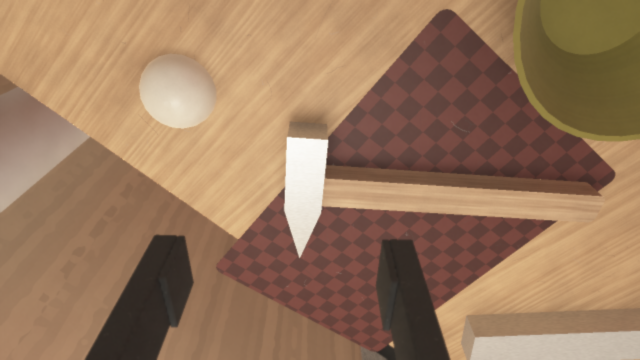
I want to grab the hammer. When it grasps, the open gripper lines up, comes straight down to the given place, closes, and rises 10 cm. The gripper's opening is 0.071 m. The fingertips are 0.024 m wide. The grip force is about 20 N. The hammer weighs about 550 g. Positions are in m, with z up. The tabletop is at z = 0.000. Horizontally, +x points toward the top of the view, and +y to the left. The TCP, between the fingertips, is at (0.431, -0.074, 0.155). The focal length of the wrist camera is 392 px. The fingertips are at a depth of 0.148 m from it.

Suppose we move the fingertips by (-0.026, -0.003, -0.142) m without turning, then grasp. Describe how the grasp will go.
It's held firmly, and lifts cleanly.

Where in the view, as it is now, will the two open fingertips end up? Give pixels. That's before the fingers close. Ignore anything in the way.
(255, 150) and (354, 153)

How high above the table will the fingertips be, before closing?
0.013 m

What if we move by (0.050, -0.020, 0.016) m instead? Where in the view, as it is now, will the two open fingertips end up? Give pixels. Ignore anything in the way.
(216, 162) and (473, 167)

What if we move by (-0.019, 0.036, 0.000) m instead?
(107, 295) and (285, 297)
